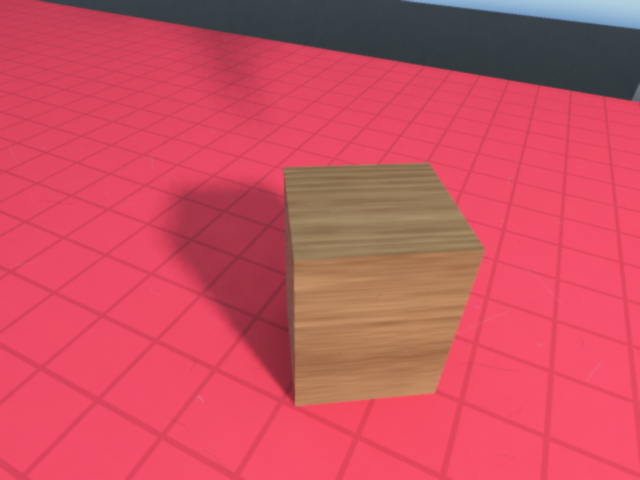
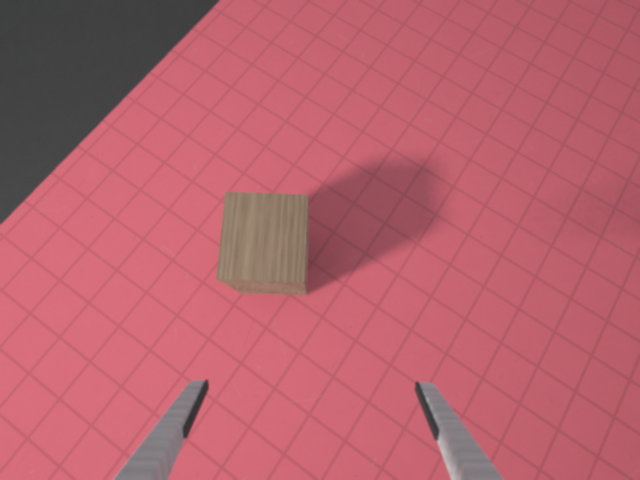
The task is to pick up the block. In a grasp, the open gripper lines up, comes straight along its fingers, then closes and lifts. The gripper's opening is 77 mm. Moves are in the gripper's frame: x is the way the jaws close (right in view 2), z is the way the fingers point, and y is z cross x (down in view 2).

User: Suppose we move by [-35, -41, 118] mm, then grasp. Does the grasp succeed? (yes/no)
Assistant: yes
